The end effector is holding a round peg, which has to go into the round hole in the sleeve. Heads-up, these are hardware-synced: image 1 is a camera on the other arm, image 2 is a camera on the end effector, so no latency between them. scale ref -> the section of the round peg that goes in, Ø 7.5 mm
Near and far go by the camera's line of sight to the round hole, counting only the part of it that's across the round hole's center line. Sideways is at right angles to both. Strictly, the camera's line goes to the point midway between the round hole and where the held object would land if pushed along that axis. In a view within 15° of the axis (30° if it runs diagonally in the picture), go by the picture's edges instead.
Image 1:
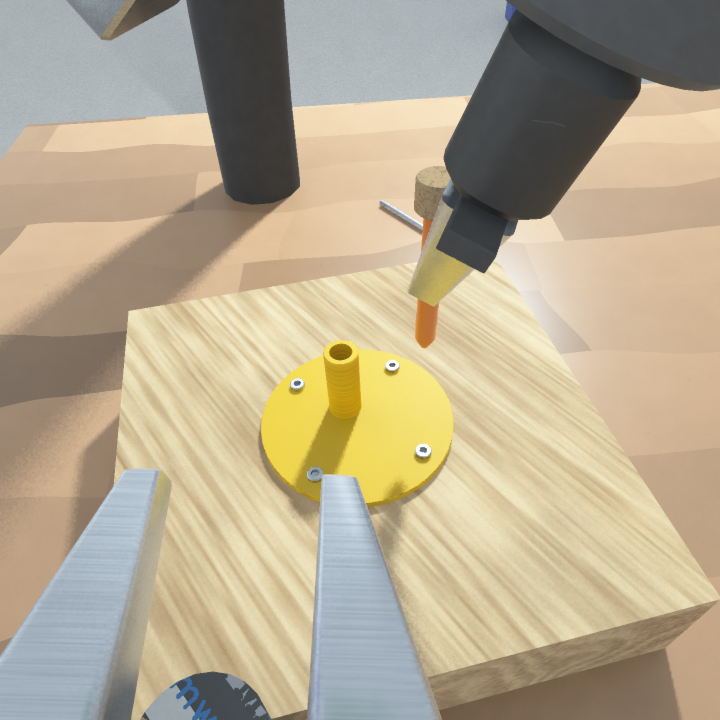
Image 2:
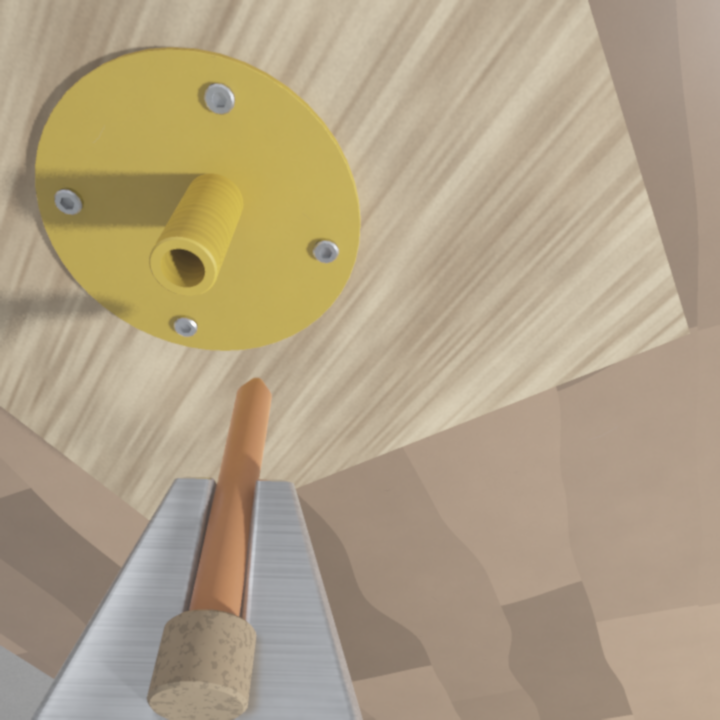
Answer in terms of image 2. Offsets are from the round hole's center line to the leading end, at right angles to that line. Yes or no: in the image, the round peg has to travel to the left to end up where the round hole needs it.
Yes
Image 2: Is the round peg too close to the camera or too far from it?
Too far
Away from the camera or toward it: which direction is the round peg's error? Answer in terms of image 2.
Away from the camera.
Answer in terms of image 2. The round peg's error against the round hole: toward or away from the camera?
Away
